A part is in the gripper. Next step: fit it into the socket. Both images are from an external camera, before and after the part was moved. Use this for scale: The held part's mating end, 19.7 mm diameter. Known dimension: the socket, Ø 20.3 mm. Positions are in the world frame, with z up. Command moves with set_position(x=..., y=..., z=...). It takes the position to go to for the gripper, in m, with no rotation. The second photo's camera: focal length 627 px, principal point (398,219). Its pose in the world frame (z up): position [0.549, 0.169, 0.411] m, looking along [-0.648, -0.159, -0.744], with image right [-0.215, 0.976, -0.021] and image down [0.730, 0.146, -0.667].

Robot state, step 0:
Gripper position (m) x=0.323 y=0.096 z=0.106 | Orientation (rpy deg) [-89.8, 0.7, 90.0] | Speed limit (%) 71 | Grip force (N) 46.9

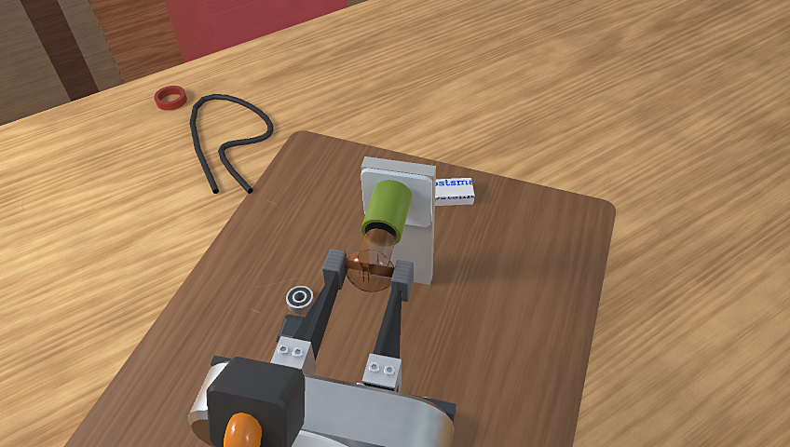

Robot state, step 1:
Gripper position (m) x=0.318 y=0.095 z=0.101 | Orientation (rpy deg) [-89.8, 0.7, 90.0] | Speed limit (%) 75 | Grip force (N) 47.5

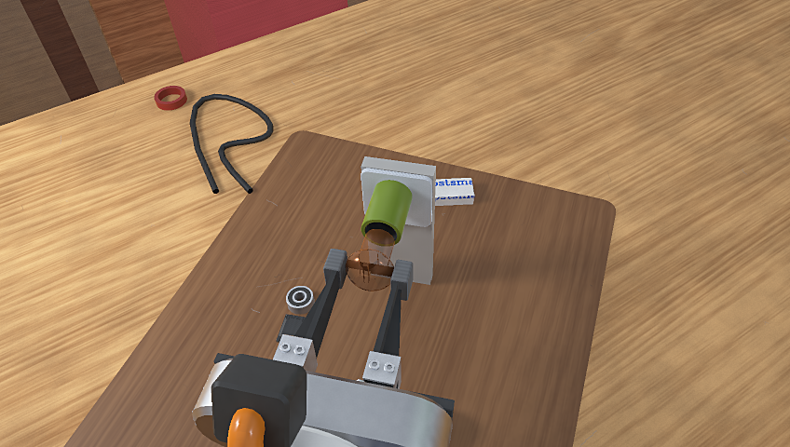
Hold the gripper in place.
set_position(x=0.318, y=0.095, z=0.101)

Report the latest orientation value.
[-89.8, 0.7, 90.0]
